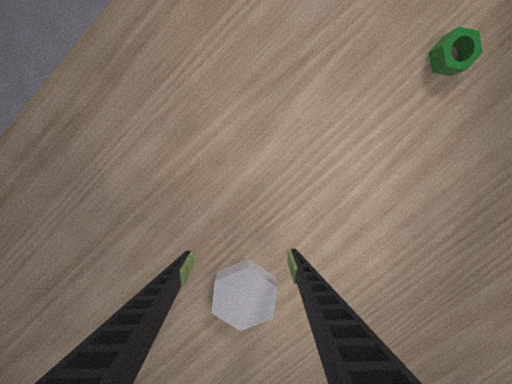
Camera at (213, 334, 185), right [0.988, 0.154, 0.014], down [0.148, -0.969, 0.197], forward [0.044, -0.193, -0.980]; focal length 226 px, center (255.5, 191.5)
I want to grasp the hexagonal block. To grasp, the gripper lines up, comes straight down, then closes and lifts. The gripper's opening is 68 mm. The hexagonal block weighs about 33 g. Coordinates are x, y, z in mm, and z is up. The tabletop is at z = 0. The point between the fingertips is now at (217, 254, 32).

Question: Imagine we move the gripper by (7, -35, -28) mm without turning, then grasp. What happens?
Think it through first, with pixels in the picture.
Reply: Open fingertips: (206, 279) and (282, 277)
Their height above the table: 4 mm
Way in: clear.
The fingers overlap it by 11 mm from their tips.
Width at the pads: 53 mm
Once gripped, the pads press on it head-on.
Weight: about 33 g
Center of mass: (244, 294), 13 mm horizontally from the middle of where it's gripped
The pads can hold that.
Answer: It's held firmly, and lifts cleanly.

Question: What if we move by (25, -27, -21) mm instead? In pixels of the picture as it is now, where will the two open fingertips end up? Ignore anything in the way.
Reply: (227, 278) and (306, 276)

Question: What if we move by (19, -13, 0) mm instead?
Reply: (217, 276) and (308, 274)

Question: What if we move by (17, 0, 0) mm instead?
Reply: (217, 260) and (309, 258)
